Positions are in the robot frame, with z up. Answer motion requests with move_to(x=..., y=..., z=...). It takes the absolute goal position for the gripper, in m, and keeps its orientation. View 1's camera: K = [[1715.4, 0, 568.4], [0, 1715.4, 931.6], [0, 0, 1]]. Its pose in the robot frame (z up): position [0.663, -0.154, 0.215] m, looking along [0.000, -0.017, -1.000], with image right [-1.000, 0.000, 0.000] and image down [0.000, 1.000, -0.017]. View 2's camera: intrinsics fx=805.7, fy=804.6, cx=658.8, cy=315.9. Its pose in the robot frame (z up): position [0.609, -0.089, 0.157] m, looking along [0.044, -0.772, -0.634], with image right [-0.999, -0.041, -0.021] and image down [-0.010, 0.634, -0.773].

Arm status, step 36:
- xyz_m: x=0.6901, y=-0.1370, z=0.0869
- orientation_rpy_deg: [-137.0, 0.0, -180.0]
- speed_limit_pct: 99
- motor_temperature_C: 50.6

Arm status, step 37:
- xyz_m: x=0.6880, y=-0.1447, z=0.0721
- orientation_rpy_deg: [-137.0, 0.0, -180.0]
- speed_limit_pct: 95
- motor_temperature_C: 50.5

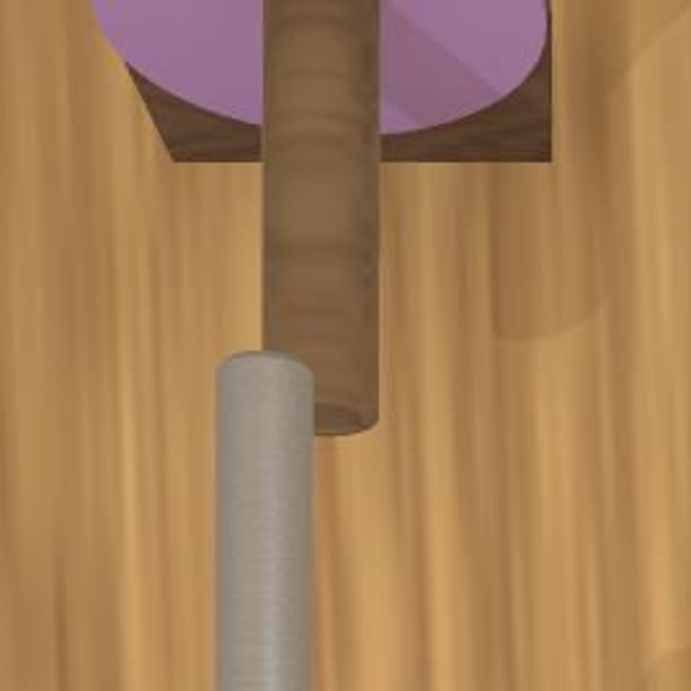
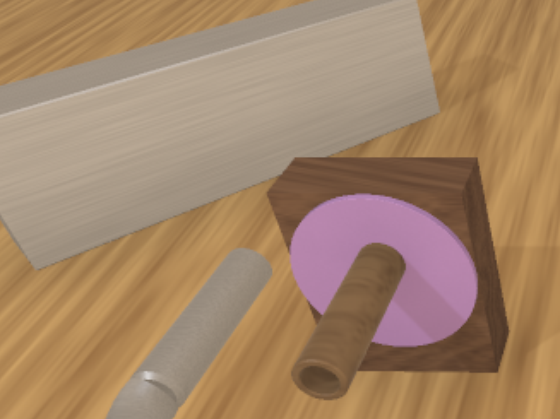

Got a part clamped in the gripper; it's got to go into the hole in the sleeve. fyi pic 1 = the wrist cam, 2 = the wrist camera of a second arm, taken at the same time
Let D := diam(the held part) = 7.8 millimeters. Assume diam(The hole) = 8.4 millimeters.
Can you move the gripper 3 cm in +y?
move_to(x=0.6880, y=-0.1147, z=0.0721)
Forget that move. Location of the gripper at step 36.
x=0.6901, y=-0.1370, z=0.0869
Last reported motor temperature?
50.5 C
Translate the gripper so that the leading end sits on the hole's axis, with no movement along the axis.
move_to(x=0.6886, y=-0.1447, z=0.0367)
